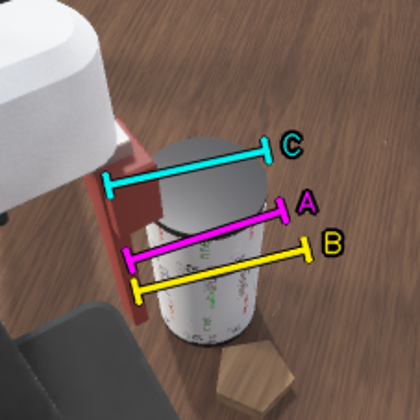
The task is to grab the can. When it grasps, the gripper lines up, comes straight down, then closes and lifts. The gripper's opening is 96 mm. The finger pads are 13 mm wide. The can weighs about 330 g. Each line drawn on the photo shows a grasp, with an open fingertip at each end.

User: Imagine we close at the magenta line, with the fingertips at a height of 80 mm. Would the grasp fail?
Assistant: No
